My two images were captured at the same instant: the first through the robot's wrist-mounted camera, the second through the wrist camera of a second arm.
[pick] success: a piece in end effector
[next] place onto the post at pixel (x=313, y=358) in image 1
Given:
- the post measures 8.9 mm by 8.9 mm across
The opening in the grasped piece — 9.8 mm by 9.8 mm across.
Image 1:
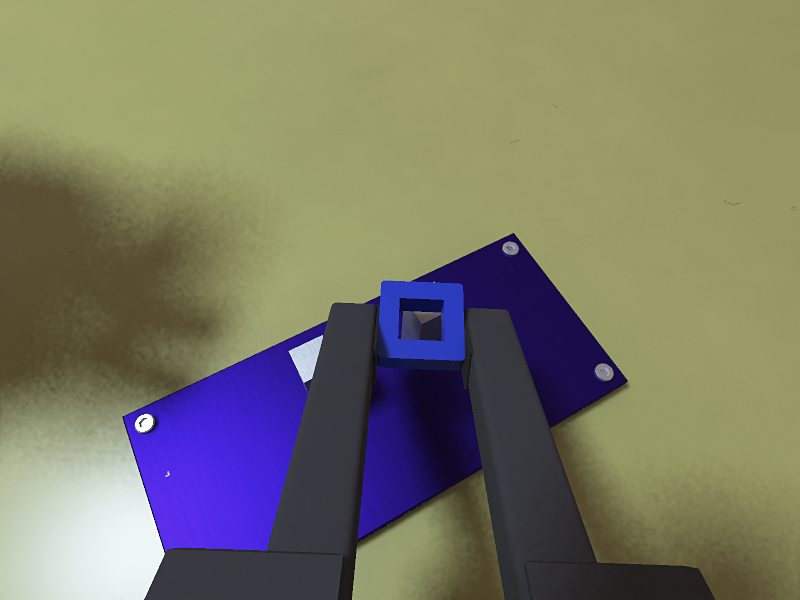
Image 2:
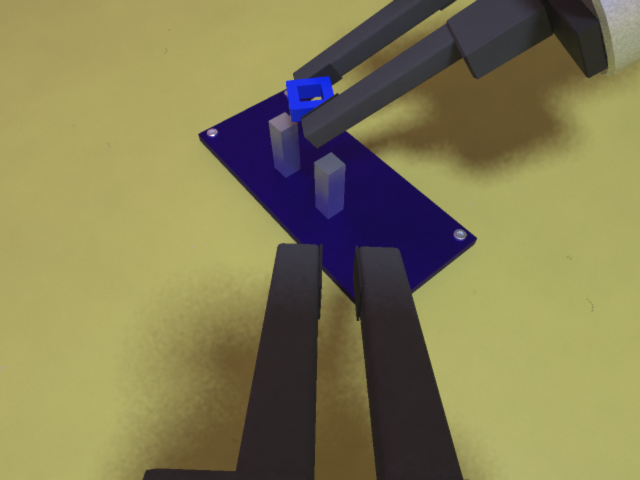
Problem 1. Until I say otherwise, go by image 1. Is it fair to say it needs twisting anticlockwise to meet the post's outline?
Yes
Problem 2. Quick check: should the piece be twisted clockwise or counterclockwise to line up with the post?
counterclockwise
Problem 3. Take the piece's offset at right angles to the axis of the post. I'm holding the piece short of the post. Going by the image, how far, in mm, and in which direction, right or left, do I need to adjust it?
25.0 mm, left
